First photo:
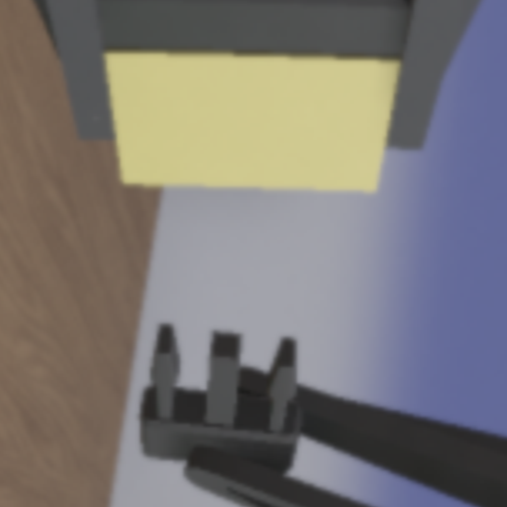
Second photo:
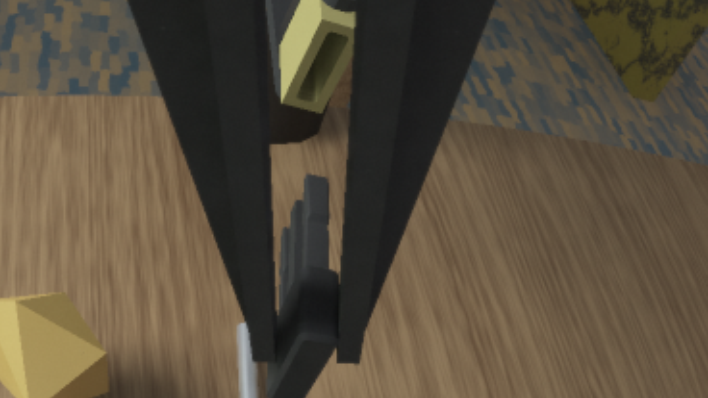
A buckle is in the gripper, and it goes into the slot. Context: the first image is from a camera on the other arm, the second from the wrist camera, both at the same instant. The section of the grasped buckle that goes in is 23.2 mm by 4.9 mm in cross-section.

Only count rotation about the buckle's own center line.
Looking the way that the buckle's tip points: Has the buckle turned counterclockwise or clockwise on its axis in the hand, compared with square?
clockwise
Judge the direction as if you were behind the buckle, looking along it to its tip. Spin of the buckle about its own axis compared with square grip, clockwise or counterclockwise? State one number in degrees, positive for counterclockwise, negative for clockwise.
-16
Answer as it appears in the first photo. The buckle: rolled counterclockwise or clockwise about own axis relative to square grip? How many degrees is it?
16 deg counterclockwise
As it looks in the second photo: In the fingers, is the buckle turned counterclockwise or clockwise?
clockwise
